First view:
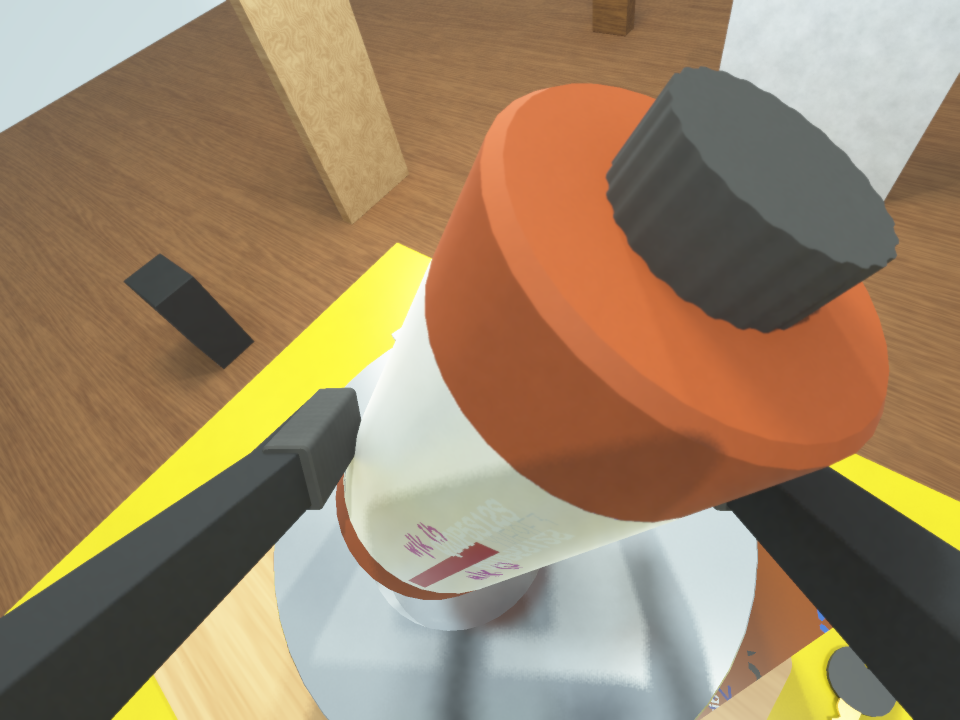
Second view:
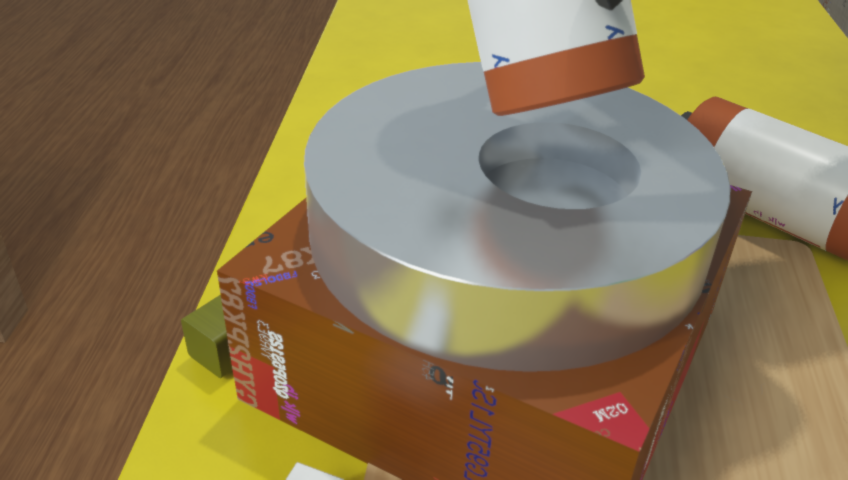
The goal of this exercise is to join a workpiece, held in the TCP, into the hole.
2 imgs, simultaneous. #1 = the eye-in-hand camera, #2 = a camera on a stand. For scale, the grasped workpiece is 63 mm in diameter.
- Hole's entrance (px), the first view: [455, 526]
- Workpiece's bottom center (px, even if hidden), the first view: [431, 497]
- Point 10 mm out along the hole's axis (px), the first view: [449, 519]
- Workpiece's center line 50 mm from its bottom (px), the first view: [487, 443]
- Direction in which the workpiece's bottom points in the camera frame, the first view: [-0.36, 0.49, 0.79]
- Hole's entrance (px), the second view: [559, 162]
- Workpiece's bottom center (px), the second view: [568, 99]
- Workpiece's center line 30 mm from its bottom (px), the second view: [553, 26]
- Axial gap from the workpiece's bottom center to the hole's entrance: 31 mm
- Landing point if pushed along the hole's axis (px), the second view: [558, 164]
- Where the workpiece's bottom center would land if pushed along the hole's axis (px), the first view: [453, 523]
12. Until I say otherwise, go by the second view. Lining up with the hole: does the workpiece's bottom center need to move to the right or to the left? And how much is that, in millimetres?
0 mm
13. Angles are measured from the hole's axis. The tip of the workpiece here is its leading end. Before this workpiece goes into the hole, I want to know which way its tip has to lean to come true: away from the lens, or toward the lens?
Away from the lens
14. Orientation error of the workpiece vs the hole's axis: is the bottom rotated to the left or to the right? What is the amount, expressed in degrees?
Right, 20 deg
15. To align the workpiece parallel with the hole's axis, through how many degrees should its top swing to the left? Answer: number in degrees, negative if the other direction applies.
-20
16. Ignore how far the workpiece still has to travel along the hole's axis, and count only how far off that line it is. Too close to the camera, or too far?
Too close.
